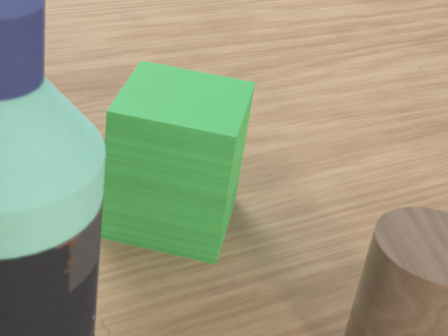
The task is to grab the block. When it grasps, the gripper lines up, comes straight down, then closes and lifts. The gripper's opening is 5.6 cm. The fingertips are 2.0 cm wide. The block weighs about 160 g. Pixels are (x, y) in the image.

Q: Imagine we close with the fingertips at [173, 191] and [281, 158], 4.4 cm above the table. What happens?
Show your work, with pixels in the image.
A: Way in: clear.
The fingers overlap it by 2.0 cm from their tips.
They only catch its edge, so the first finger pushes it aside.
Answer: A finger catches its edge, and pushes it aside.
